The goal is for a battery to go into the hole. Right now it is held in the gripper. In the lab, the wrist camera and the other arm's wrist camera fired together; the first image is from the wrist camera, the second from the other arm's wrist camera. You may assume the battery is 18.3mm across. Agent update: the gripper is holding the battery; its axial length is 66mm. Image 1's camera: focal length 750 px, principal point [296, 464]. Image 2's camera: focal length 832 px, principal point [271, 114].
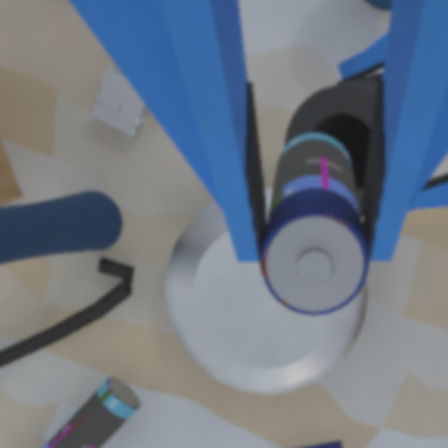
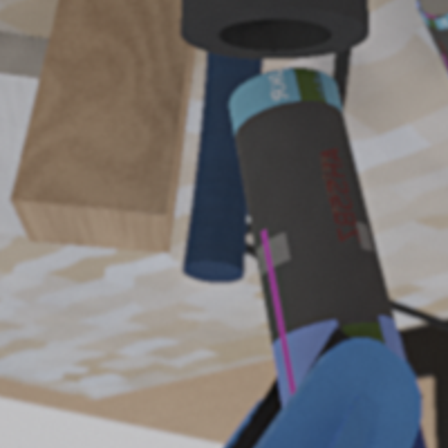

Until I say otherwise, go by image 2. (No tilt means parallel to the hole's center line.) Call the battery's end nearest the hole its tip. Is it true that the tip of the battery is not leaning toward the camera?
Yes

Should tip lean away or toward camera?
toward

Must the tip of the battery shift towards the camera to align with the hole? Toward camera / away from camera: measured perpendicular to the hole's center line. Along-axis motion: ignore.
Yes

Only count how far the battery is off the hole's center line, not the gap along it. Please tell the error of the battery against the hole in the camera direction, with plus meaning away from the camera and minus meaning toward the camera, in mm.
+5 mm

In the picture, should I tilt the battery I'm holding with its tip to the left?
No

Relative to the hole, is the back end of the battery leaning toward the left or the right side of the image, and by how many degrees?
Toward the right side, 10 degrees
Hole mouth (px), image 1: [342, 154]
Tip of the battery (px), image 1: [313, 173]
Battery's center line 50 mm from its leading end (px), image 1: [314, 238]
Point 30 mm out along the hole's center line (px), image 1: [298, 177]
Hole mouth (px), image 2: [274, 36]
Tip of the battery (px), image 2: [282, 95]
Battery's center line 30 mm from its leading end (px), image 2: [318, 263]
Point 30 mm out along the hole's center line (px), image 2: [275, 219]
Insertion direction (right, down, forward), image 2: [0.00, -0.98, 0.19]
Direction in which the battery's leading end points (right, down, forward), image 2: [-0.18, -0.86, 0.48]
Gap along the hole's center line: 9 mm
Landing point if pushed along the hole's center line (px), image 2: [282, 44]
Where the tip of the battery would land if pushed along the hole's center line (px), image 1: [326, 167]

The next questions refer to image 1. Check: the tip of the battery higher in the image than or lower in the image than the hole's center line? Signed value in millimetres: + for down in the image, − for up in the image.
1
